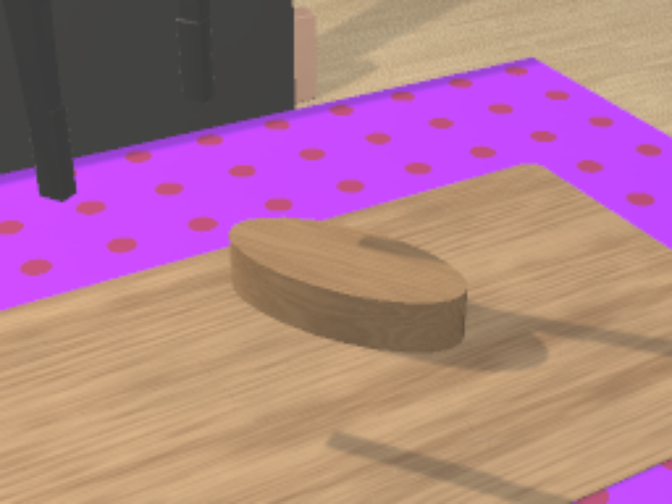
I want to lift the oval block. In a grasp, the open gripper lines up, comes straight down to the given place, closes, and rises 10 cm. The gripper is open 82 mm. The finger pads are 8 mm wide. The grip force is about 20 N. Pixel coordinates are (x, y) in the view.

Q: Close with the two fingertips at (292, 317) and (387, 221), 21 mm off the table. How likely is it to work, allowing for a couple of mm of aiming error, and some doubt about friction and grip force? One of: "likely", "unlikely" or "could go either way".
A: could go either way
